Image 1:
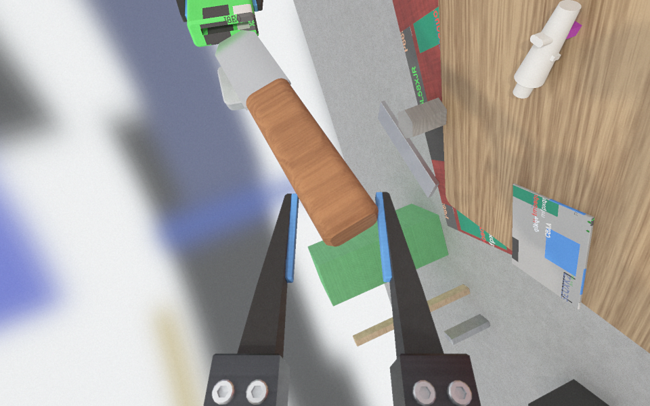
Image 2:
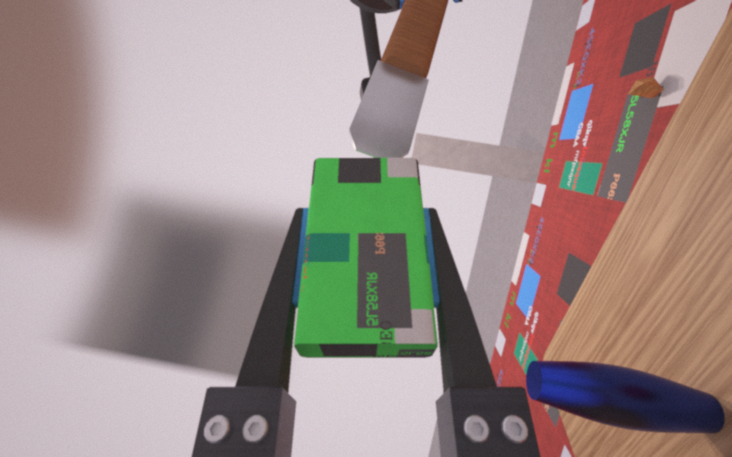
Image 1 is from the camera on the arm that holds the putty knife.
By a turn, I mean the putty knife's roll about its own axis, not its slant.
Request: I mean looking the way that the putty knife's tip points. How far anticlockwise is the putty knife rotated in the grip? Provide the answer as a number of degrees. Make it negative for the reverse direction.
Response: +13
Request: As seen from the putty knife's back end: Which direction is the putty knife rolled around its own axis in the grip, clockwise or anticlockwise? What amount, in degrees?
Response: 13° anticlockwise
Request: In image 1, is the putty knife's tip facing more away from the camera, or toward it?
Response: away
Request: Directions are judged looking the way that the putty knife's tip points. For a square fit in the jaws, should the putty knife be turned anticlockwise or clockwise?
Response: clockwise
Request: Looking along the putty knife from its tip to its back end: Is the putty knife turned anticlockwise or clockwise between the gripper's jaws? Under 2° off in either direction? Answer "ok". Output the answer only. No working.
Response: clockwise
